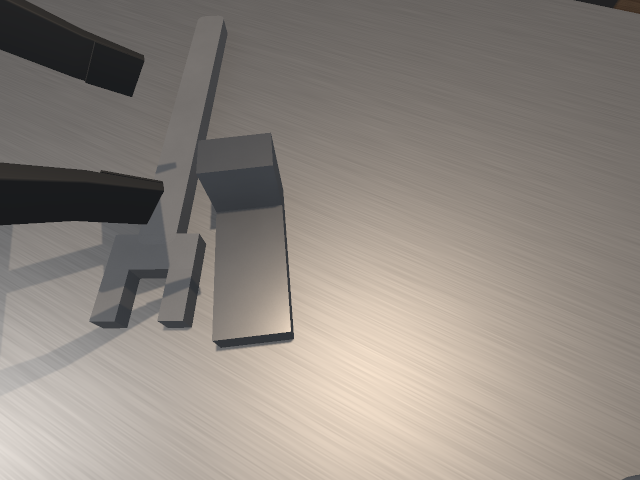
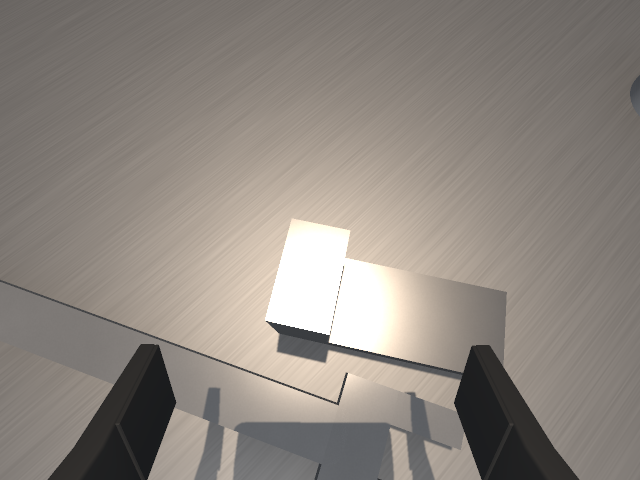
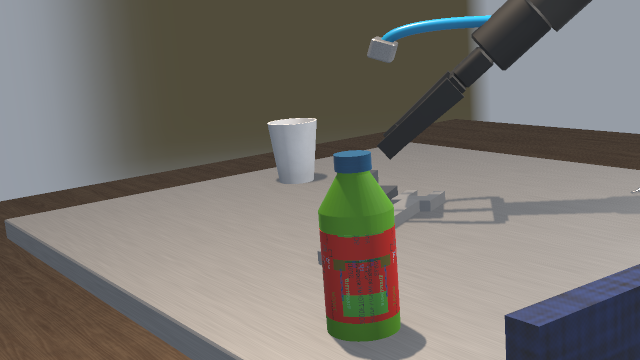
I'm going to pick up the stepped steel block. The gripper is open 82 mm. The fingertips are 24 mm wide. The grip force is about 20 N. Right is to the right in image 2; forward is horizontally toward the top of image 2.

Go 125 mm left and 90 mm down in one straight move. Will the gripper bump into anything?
Yes
